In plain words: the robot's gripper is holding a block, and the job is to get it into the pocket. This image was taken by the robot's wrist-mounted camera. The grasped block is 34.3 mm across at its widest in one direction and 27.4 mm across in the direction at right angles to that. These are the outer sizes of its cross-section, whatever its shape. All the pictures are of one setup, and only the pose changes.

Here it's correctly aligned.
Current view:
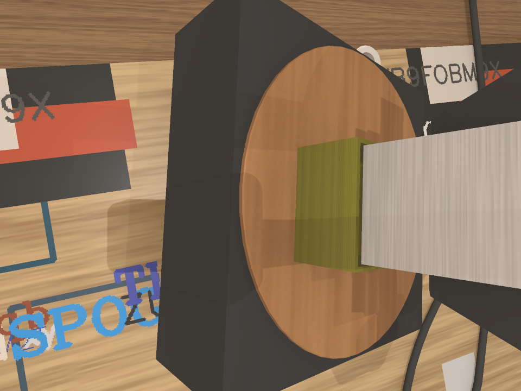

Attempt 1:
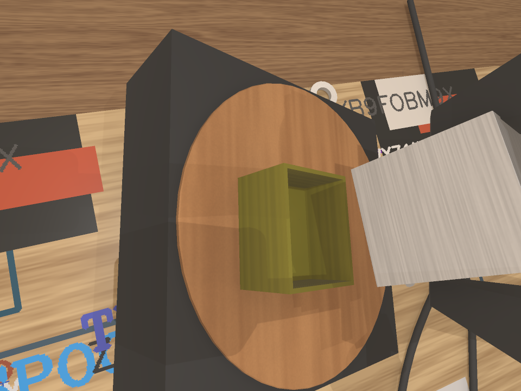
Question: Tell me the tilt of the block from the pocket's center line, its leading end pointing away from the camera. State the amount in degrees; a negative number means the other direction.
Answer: -0.3
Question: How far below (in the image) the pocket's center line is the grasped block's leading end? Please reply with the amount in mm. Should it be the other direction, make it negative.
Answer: 2
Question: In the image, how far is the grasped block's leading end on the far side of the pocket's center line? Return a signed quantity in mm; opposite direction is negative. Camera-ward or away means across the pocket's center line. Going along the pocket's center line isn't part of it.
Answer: 12
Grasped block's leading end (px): (387, 226)
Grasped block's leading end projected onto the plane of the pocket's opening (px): (343, 230)
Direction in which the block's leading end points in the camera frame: [-0.63, 0.29, 0.72]

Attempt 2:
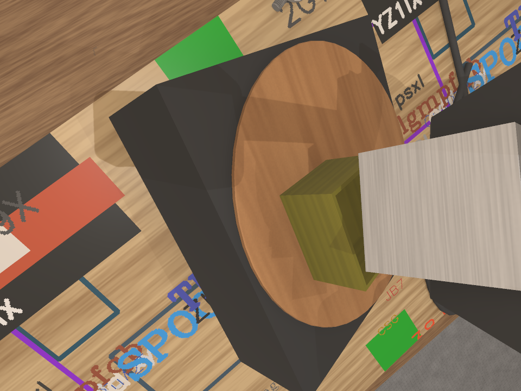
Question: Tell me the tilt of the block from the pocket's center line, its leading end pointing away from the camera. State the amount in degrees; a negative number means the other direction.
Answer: 1.7
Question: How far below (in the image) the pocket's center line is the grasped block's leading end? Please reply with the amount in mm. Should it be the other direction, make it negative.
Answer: -3
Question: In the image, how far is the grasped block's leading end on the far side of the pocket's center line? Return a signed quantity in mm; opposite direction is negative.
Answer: -10
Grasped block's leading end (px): (386, 210)
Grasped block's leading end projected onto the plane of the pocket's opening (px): (356, 210)
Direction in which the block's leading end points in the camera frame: [-0.63, 0.07, 0.77]

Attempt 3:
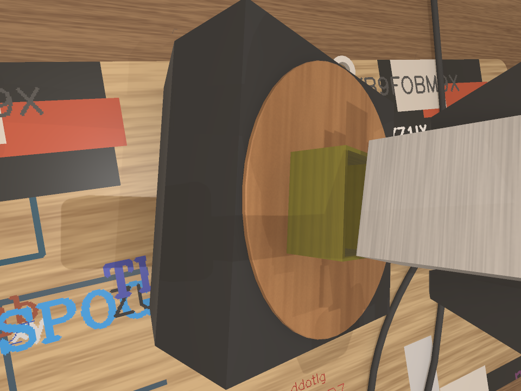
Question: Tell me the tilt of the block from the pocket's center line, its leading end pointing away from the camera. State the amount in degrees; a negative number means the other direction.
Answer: 5.8
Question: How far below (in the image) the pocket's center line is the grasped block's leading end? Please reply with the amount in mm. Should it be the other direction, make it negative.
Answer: 0
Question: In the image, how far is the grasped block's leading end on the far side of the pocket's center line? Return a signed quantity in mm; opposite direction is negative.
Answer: -12
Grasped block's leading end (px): (385, 206)
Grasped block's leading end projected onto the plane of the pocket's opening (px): (350, 205)
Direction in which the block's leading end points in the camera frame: [-0.65, 0.02, 0.76]

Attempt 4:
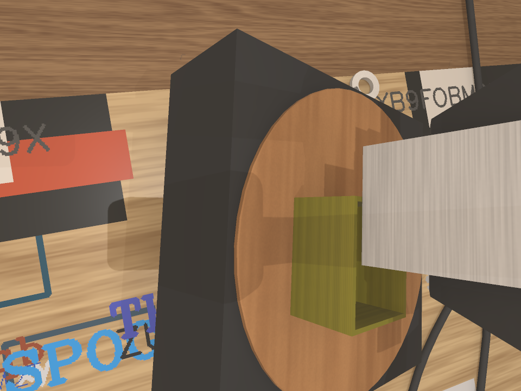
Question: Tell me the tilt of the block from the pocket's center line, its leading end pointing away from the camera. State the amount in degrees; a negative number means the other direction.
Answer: 0.0
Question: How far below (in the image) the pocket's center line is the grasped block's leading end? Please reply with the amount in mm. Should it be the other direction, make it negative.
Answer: -17
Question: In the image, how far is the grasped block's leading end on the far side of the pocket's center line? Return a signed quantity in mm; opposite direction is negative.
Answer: 0
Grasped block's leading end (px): (385, 207)
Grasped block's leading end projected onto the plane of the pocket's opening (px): (385, 207)
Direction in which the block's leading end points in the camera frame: [-0.65, 0.03, 0.76]

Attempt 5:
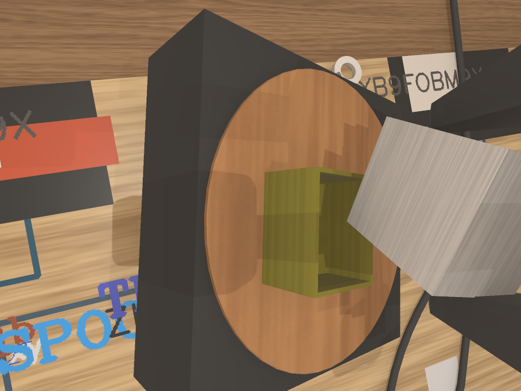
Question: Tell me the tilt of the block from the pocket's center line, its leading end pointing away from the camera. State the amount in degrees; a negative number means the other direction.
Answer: 23.0
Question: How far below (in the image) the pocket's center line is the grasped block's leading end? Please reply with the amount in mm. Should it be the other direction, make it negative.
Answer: -17
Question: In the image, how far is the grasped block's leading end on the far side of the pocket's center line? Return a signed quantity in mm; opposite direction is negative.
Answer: 11
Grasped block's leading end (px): (399, 178)
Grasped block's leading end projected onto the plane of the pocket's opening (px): (365, 180)
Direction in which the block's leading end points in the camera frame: [-0.28, -0.38, 0.88]

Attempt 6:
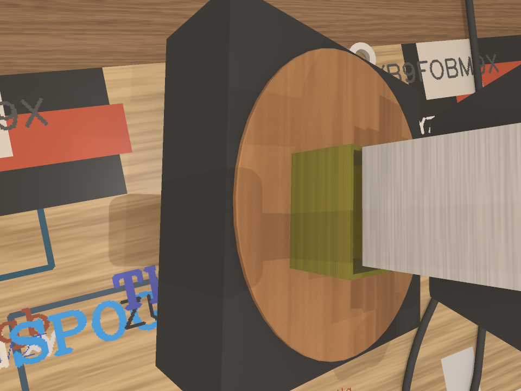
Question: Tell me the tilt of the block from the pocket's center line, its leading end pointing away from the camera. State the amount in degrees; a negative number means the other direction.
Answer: 0.0
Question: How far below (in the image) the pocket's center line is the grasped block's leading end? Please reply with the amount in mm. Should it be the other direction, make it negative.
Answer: -2
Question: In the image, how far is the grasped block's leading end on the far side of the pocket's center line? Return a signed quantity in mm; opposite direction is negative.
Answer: 1
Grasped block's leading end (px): (385, 206)
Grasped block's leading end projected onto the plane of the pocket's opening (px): (381, 206)
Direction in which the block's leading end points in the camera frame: [-0.65, 0.02, 0.76]

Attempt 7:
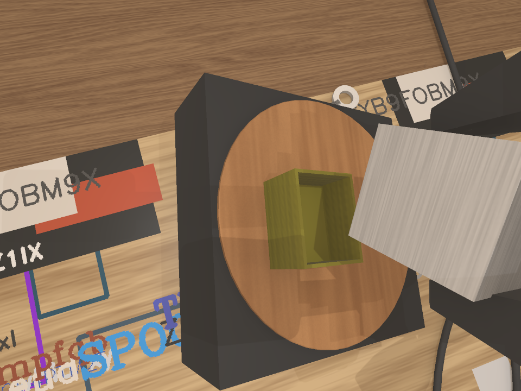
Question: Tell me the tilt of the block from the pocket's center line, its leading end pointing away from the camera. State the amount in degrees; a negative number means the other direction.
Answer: 4.5
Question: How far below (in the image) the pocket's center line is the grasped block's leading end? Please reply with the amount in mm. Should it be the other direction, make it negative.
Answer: -6
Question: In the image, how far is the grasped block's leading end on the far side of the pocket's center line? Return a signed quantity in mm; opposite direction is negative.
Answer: -3
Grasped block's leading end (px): (391, 184)
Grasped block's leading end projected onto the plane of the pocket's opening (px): (320, 203)
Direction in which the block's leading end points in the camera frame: [-0.50, -0.28, 0.82]
